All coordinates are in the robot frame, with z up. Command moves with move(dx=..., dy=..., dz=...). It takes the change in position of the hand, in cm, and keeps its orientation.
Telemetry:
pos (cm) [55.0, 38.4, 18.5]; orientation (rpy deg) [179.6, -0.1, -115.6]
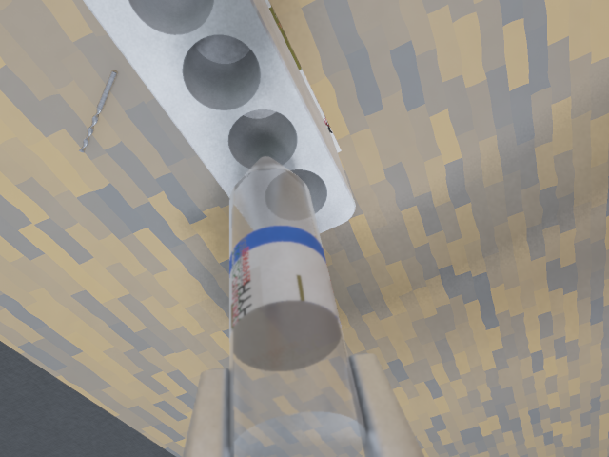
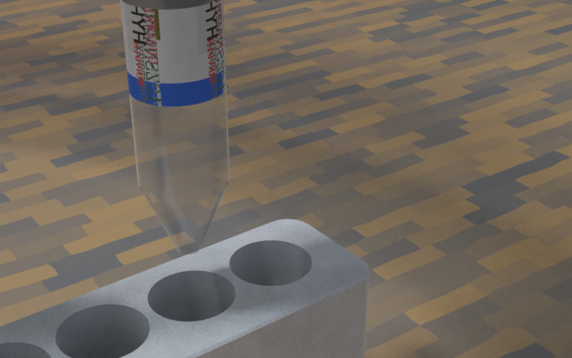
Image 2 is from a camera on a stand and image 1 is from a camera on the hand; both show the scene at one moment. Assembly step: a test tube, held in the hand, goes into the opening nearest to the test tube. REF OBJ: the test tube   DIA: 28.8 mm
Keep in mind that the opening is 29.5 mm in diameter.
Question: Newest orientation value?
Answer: [179.6, -0.1, -115.6]
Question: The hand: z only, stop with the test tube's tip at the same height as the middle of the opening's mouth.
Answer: move(dx=0.0, dy=0.0, dz=-1.8)
